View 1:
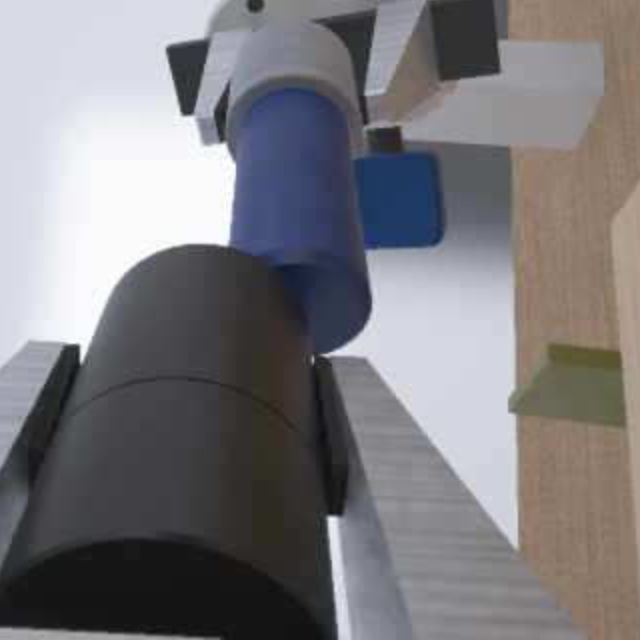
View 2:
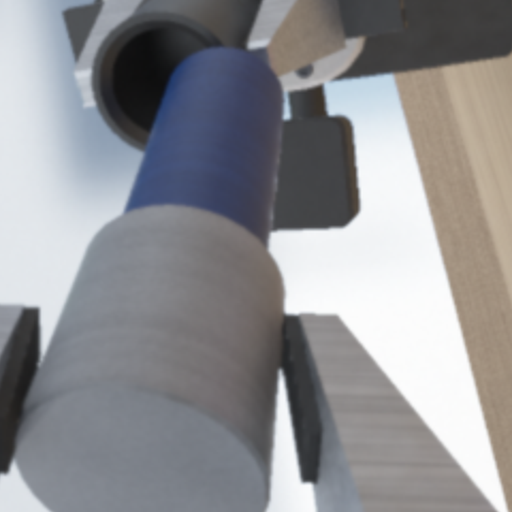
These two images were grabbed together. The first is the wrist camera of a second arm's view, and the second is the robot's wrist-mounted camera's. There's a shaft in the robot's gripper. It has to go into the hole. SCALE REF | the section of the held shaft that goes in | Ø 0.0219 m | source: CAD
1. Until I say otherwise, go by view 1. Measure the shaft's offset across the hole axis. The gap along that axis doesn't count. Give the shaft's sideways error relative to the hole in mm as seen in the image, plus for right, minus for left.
+13 mm
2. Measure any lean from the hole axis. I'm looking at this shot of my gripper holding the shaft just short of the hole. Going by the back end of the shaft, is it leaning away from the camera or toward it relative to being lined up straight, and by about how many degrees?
Toward the camera, 13°
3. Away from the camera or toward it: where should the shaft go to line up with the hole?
Away from it
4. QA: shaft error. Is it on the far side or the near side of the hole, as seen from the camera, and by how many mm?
Near side, 2 mm
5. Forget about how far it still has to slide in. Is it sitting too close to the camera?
Yes
